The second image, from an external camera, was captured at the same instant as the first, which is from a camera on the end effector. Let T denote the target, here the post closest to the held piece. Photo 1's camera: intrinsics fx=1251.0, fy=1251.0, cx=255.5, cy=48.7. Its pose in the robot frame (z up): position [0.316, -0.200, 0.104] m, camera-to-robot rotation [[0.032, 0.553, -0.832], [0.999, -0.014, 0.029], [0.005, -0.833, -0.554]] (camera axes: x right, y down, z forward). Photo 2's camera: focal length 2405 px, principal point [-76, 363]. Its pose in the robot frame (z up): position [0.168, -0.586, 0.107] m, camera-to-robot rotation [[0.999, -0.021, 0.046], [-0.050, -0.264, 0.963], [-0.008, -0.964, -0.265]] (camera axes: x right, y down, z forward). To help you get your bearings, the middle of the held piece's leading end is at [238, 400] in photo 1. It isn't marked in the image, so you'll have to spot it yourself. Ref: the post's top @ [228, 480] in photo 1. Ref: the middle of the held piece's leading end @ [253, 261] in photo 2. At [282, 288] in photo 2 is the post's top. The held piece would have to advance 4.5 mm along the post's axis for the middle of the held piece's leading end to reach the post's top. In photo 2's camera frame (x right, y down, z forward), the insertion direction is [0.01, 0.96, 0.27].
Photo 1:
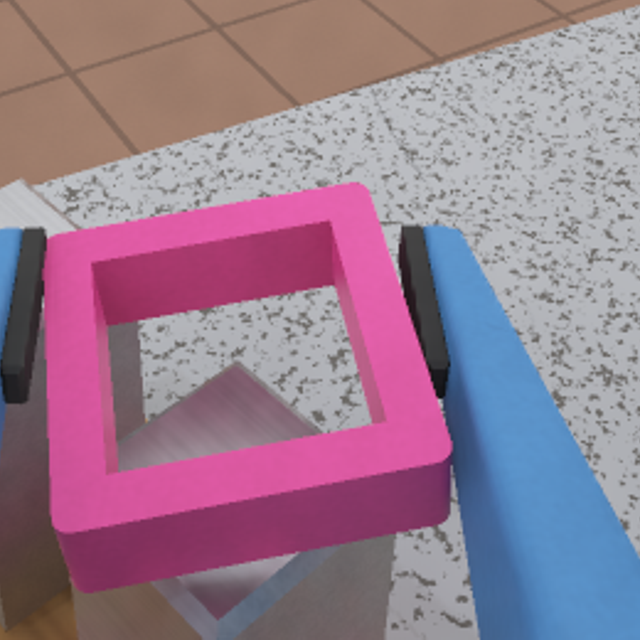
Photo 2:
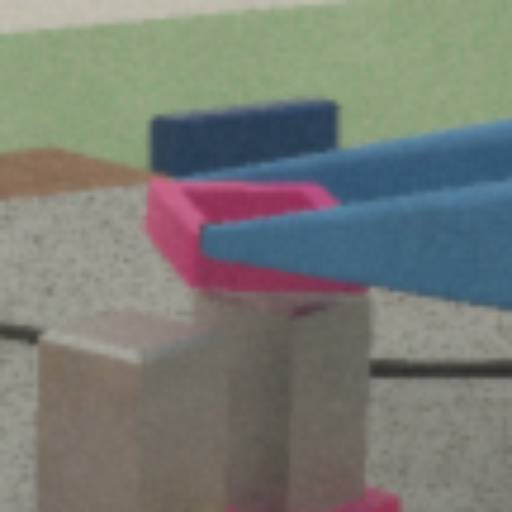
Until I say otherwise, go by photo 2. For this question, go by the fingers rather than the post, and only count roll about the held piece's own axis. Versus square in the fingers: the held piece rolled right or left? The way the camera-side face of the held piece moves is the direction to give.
right
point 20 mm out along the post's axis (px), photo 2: [286, 169]
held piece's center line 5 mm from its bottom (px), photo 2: [257, 232]
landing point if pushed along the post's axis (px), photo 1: [238, 434]
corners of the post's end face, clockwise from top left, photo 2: [203, 289], [273, 270], [362, 288], [292, 308]
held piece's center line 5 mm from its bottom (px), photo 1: [232, 365]
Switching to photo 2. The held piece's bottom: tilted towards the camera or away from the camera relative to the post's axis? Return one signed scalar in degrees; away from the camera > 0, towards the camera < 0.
4
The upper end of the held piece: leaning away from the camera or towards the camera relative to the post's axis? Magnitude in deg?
towards, 4°
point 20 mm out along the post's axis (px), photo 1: [226, 316]
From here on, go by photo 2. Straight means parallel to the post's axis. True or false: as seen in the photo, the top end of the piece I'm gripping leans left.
False
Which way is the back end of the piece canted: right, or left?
It's canted right.
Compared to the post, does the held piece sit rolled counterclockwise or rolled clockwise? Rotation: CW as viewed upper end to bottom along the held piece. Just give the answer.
clockwise
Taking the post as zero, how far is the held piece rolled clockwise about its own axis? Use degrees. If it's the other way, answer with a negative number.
34
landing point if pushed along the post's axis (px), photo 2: [252, 288]
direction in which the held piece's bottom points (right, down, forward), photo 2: [-0.08, 0.93, 0.35]
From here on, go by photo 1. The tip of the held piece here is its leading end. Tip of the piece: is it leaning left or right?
Right.
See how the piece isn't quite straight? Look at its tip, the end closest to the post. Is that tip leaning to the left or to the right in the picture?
Right
